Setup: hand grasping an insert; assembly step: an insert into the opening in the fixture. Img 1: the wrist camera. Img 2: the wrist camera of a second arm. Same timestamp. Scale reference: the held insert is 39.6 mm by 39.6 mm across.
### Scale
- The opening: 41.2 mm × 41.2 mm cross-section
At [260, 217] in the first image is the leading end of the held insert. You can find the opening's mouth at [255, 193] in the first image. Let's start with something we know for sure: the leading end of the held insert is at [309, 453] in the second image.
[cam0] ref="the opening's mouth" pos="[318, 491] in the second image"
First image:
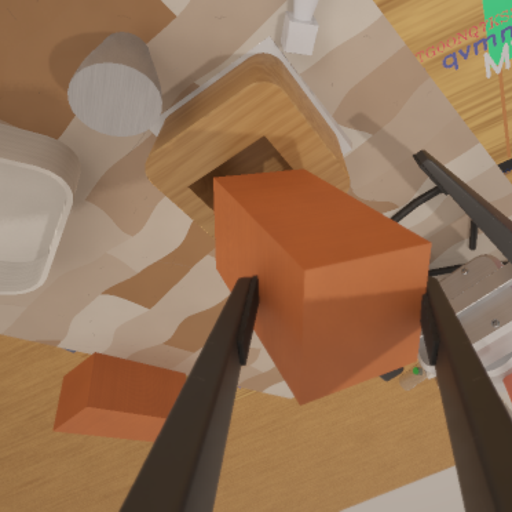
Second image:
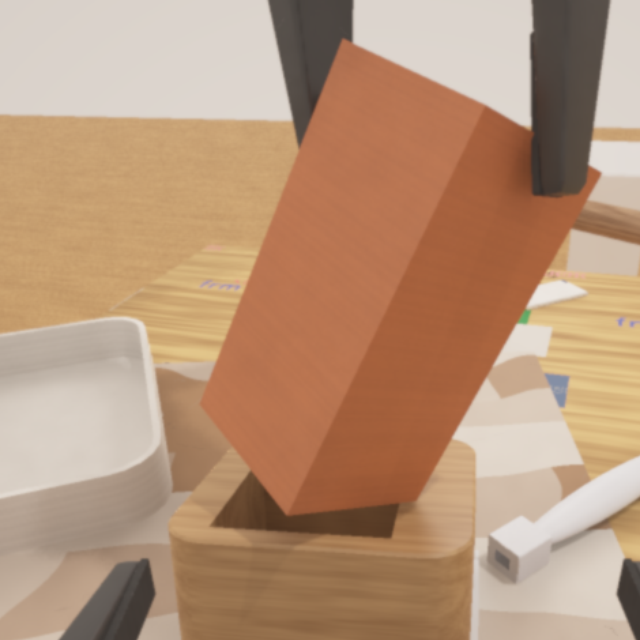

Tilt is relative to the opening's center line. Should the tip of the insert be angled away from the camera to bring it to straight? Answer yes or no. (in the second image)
no
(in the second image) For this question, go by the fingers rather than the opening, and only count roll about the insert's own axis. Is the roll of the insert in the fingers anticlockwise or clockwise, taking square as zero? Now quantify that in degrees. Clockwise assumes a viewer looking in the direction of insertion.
clockwise, 3°
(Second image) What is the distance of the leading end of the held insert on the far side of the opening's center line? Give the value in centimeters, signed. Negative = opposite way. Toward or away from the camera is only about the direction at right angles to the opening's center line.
-0.4
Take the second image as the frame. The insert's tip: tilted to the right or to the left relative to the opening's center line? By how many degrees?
left, 24°
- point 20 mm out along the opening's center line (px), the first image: [255, 221]
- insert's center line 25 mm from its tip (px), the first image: [284, 240]
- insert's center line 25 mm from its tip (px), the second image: [352, 363]
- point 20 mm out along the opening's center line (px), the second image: [315, 415]
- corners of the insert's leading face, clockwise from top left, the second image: [199, 404], [326, 408], [416, 501], [287, 515]
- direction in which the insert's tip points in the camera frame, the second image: [-0.42, 0.83, 0.37]
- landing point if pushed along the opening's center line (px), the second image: [311, 499]
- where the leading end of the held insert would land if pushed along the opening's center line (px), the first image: [261, 201]
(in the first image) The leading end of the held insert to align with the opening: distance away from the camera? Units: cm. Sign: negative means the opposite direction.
-0.4
